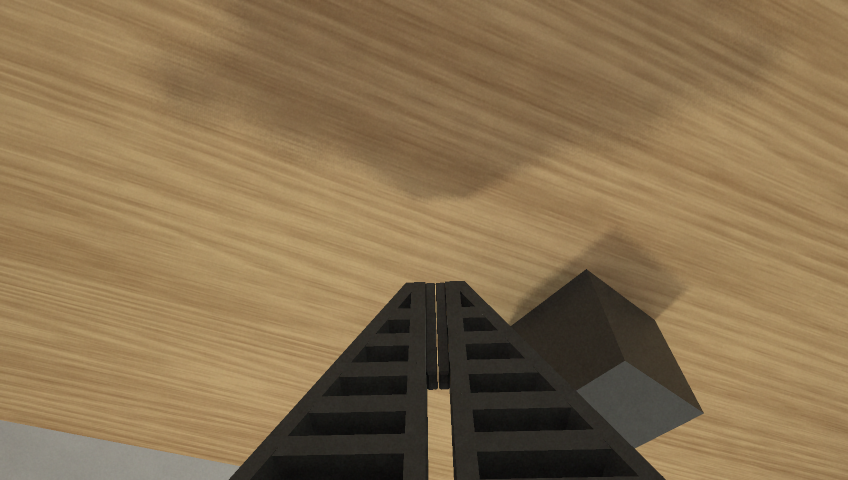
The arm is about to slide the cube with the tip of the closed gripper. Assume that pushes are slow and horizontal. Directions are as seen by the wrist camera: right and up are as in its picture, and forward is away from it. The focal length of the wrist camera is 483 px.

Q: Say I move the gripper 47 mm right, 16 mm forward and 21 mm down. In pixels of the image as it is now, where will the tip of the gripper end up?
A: (602, 360)

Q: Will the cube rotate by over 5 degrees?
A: Yes.
